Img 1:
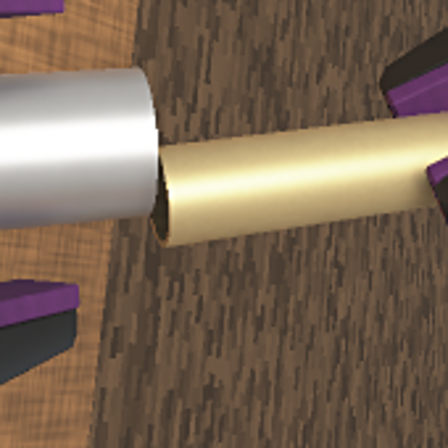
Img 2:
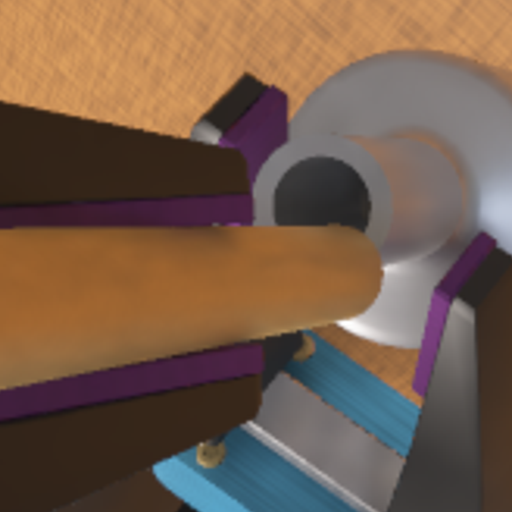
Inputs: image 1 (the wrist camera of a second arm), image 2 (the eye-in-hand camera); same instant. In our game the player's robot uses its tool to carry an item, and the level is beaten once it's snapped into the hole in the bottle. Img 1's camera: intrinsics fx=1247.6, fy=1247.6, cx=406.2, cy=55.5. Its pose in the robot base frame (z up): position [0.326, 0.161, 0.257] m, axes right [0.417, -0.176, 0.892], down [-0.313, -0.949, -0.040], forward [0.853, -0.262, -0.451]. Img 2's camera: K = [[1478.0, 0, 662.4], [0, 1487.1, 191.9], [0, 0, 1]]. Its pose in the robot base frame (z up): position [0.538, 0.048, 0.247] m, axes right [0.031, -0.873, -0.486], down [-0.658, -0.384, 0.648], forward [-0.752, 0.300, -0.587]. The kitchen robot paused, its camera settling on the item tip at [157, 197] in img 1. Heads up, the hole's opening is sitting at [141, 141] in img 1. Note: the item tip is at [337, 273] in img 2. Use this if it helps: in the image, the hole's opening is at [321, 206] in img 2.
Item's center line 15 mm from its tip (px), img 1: [301, 177]
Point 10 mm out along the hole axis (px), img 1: [237, 134]
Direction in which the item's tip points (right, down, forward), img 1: [-0.91, 0.09, -0.41]
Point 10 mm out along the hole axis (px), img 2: [287, 209]
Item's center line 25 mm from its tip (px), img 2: [238, 283]
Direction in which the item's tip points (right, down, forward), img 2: [0.12, 0.02, 0.99]
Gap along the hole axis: 0.4 mm
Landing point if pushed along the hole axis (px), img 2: [338, 273]
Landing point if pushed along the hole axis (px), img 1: [154, 197]

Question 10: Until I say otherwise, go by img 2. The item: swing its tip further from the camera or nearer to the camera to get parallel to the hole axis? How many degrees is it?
Further, 1°

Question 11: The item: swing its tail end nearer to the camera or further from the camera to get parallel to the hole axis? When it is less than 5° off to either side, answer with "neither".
neither

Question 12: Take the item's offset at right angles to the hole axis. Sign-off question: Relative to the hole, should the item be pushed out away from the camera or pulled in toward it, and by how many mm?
Out away from the camera, 0.6 mm

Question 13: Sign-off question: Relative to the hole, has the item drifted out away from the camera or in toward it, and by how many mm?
In toward the camera, 0.6 mm

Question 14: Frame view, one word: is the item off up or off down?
down

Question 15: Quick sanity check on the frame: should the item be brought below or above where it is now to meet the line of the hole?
Above

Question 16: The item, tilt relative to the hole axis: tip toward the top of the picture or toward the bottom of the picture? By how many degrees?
Down, 2°

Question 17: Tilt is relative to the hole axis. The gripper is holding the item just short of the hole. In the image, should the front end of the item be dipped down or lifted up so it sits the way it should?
up
